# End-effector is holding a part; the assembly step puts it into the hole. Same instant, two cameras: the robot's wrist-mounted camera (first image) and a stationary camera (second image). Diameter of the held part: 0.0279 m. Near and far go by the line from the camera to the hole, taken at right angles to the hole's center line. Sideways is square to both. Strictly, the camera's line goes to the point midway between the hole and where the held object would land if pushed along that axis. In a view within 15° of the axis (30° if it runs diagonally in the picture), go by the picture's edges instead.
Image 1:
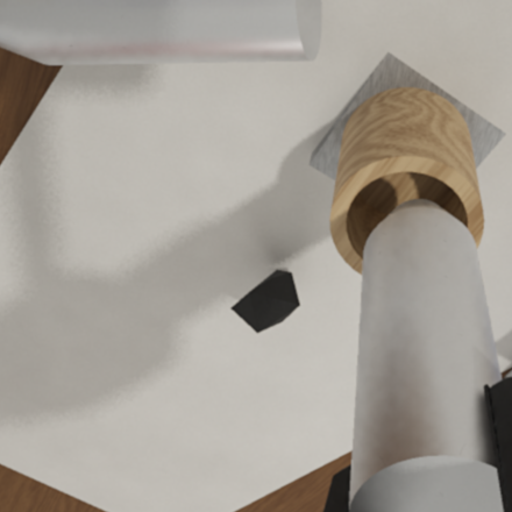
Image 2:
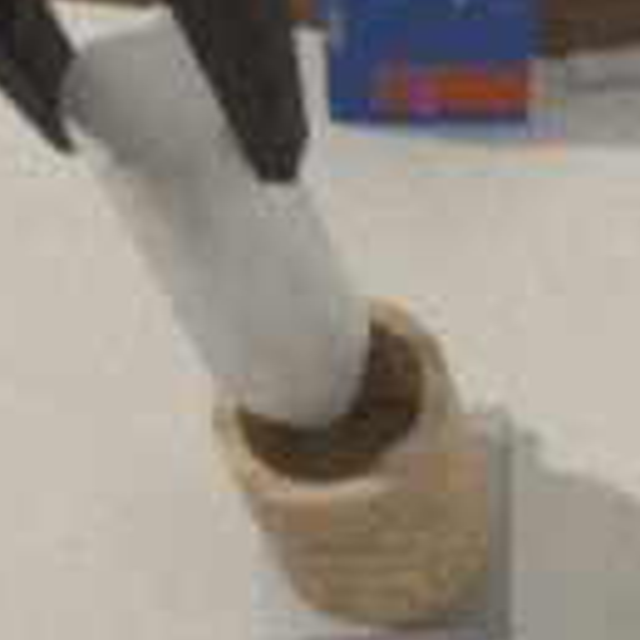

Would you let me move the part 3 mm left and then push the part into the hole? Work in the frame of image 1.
Not yet. Tilt the part's tail end 2 degrees away from the camera, pivoting on its leading end. Then make that move, and push it straight in.

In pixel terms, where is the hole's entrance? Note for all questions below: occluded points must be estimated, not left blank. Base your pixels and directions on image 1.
[406, 226]

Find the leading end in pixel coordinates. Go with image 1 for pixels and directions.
[417, 225]

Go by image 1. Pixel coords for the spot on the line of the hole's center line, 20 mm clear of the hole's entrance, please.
[407, 269]

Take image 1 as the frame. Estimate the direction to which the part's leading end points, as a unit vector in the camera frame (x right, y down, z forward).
[0.00, -0.56, 0.83]

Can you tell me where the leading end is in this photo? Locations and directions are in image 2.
[312, 388]

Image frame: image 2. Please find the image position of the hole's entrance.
[330, 399]

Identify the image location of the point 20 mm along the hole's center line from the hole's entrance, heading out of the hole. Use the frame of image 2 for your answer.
[304, 340]

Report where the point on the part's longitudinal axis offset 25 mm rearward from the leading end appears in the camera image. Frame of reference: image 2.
[273, 314]

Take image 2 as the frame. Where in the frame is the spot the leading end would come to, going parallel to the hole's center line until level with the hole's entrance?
[314, 392]

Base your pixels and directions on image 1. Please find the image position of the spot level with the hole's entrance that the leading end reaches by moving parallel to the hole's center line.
[417, 222]

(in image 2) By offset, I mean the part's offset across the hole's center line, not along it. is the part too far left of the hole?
yes

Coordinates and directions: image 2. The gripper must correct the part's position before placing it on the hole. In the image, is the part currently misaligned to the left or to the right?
To the left

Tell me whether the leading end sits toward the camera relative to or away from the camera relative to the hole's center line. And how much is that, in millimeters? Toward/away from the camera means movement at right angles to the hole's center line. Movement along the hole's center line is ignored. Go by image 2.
2 mm away
